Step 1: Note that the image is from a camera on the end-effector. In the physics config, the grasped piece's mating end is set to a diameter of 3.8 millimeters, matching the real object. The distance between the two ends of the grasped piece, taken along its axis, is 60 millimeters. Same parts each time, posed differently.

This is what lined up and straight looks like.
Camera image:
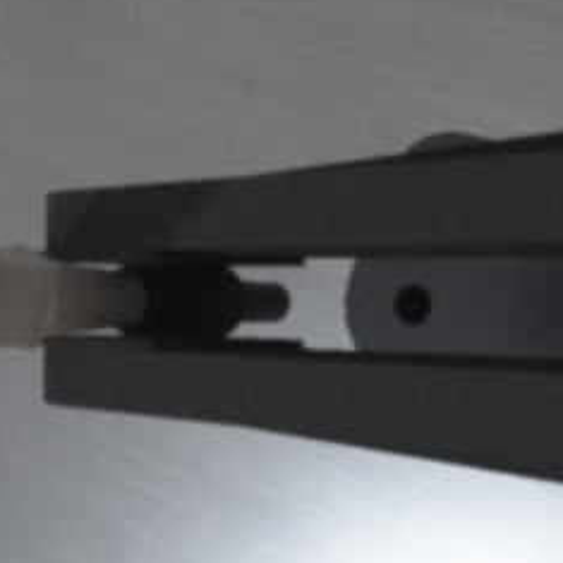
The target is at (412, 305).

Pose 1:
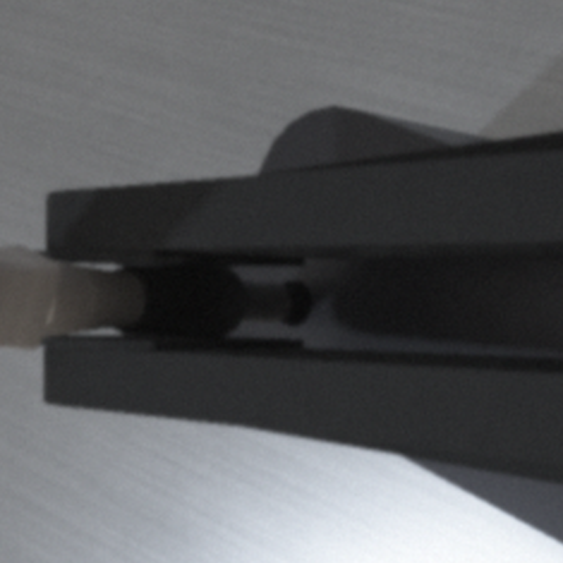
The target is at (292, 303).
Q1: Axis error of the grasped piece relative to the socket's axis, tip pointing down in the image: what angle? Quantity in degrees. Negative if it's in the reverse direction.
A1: 0
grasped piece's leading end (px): (274, 302)
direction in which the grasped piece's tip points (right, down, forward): [0.65, -0.03, 0.76]

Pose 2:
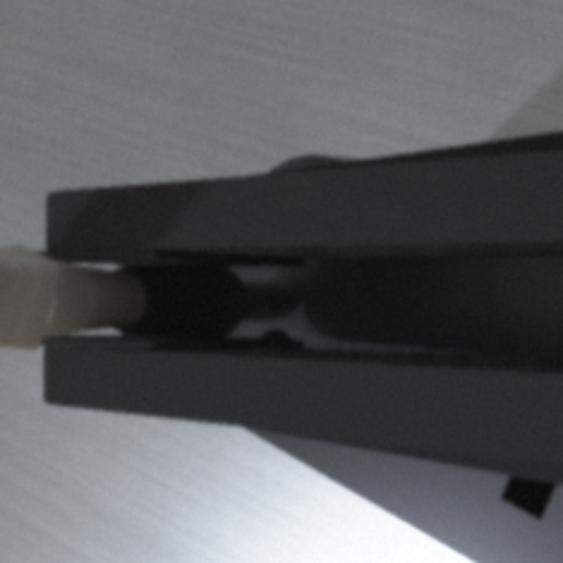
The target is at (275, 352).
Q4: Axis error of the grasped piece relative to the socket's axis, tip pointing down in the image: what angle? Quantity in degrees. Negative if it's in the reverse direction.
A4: 2
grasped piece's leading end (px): (274, 302)
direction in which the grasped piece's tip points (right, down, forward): [0.65, -0.03, 0.76]

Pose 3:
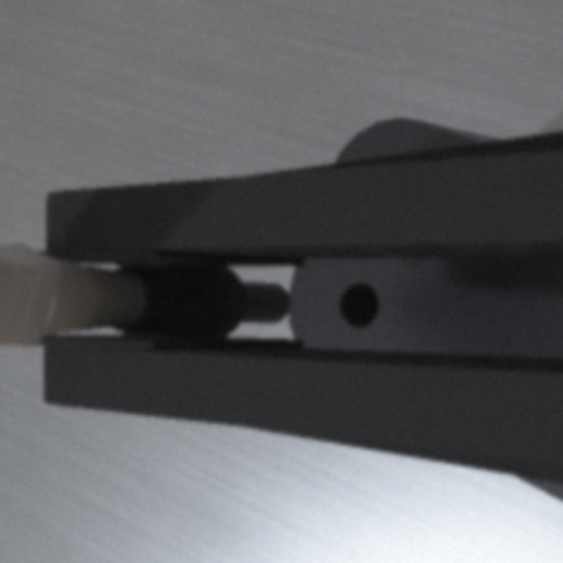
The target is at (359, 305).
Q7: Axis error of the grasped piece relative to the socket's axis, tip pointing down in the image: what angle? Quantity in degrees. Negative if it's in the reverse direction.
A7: 0
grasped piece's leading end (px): (274, 303)
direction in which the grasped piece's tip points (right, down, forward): [0.65, -0.02, 0.76]

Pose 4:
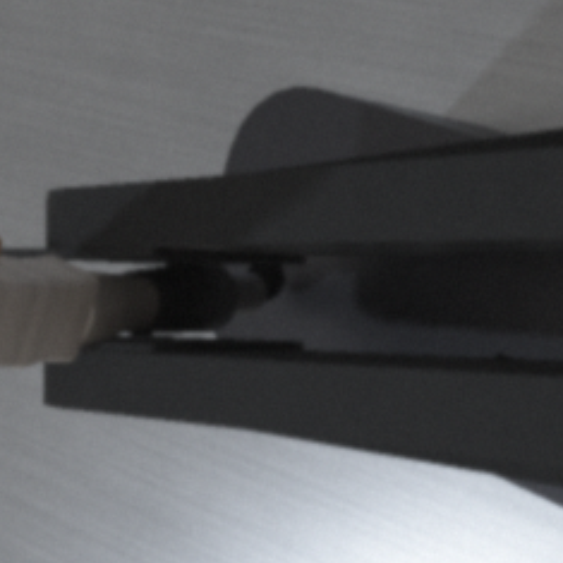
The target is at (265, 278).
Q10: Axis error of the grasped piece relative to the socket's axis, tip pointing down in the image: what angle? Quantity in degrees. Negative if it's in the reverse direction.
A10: -3
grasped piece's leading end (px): (248, 293)
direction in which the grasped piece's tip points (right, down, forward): [0.51, -0.08, 0.85]

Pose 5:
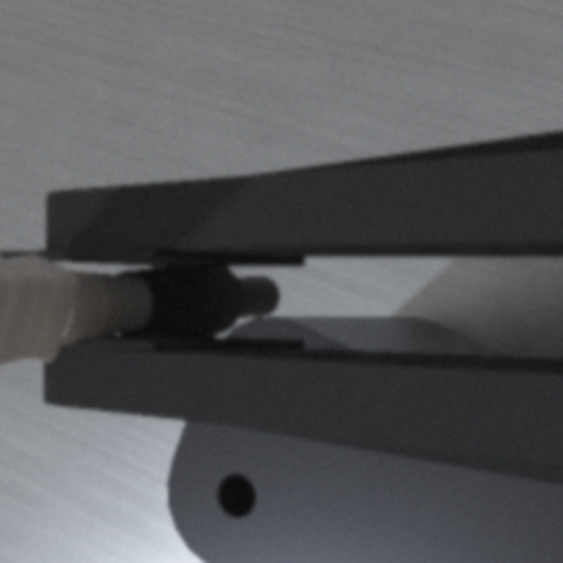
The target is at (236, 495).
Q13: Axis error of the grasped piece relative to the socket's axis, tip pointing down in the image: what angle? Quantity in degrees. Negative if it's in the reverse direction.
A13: -2
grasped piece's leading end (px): (263, 296)
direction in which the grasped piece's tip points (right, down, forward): [0.59, -0.07, 0.80]

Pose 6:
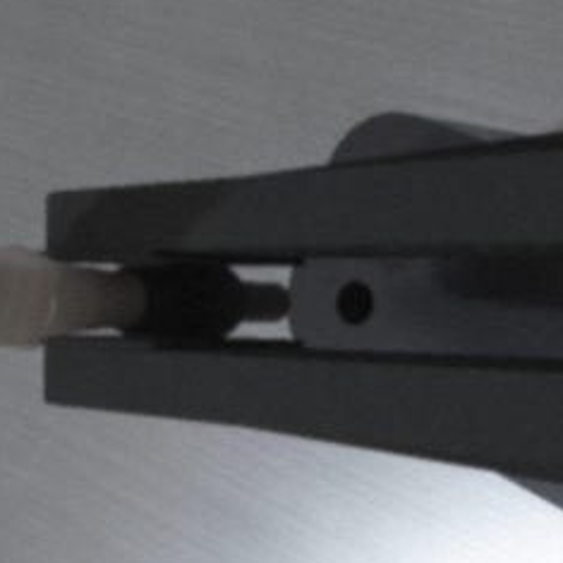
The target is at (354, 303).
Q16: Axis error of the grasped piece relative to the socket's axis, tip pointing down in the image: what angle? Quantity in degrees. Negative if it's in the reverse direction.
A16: 0
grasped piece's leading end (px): (274, 302)
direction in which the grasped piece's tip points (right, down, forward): [0.65, -0.03, 0.76]

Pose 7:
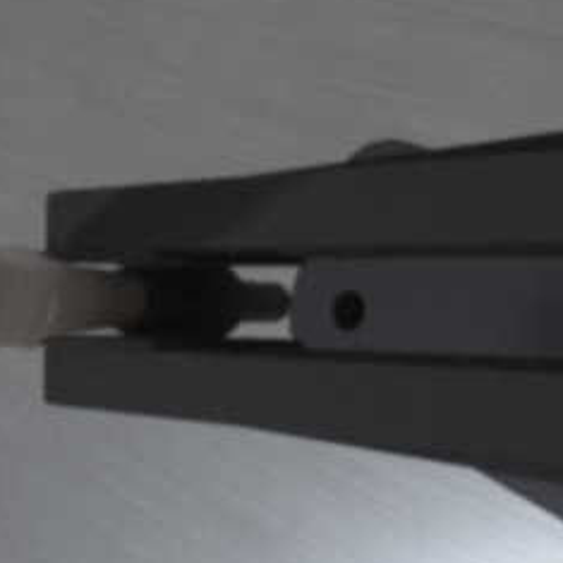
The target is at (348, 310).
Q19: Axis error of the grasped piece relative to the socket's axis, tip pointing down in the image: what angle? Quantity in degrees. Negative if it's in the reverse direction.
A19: -3
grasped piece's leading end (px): (274, 302)
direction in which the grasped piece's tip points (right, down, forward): [0.65, -0.03, 0.76]
